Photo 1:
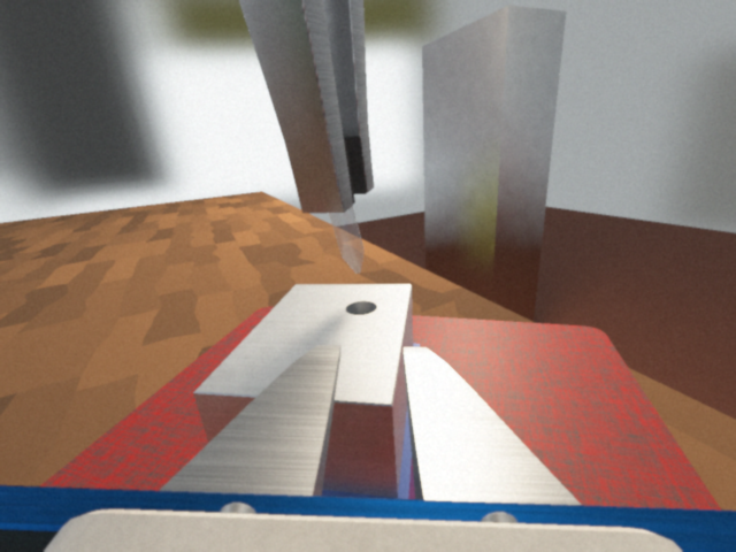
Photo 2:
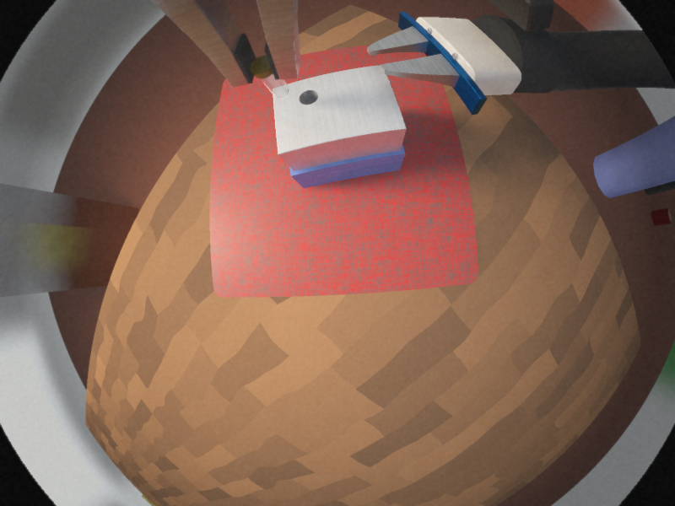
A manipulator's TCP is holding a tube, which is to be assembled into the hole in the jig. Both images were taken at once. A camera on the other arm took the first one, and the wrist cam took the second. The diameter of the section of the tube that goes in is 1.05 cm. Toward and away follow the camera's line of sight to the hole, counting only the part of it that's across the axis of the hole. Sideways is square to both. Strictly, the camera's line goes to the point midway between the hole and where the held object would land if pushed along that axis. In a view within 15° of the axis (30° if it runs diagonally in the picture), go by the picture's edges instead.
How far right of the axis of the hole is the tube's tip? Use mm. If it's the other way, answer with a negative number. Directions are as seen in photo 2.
-13.8
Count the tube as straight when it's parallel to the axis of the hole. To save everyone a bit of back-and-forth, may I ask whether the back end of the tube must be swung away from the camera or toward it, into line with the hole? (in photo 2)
Away
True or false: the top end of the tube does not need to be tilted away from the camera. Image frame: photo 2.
False
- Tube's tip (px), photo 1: (358, 272)
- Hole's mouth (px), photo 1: (361, 307)
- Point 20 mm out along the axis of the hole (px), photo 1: (357, 263)
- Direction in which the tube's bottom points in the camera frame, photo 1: [0.25, 0.92, 0.31]
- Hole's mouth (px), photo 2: (308, 97)
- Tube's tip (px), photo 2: (285, 96)
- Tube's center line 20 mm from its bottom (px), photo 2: (275, 82)
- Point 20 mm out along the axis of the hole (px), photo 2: (301, 79)
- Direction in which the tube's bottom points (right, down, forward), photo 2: [0.10, -0.18, 0.98]
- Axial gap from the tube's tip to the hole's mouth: 11.0 mm
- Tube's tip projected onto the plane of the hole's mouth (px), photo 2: (290, 105)
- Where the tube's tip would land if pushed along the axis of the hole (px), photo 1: (360, 294)
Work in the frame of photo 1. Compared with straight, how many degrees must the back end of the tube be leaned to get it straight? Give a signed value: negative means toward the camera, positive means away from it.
-3°
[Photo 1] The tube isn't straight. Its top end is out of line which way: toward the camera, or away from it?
away
